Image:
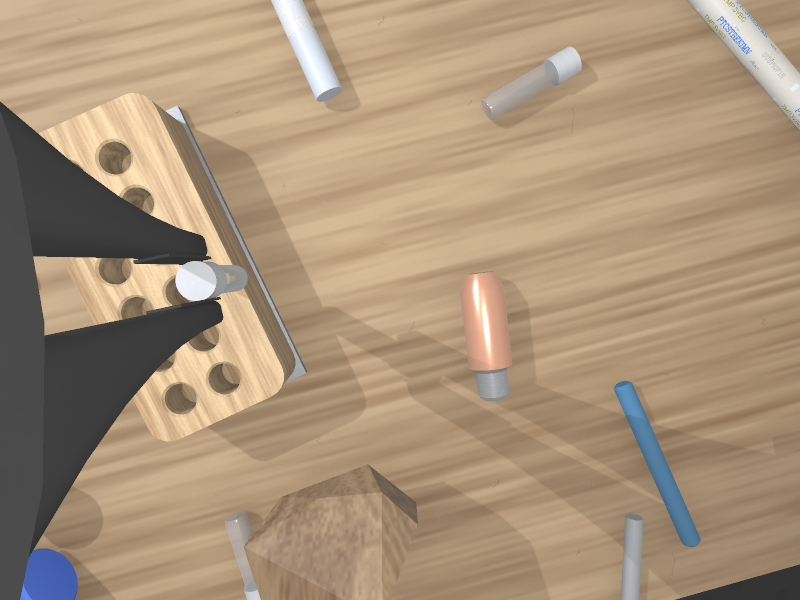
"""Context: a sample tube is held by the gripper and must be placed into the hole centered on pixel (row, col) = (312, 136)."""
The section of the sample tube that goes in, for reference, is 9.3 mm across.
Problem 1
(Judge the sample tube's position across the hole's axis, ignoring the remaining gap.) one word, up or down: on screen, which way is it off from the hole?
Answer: up

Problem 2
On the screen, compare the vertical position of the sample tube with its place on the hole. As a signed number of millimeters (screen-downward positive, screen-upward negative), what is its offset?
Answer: -7 mm

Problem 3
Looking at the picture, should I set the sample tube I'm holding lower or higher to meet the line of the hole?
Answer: lower

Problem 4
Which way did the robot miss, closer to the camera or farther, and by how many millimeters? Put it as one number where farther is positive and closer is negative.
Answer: -37 mm

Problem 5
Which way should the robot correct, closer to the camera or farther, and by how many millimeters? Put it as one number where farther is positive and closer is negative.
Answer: +37 mm

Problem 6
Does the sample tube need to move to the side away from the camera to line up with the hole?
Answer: Yes
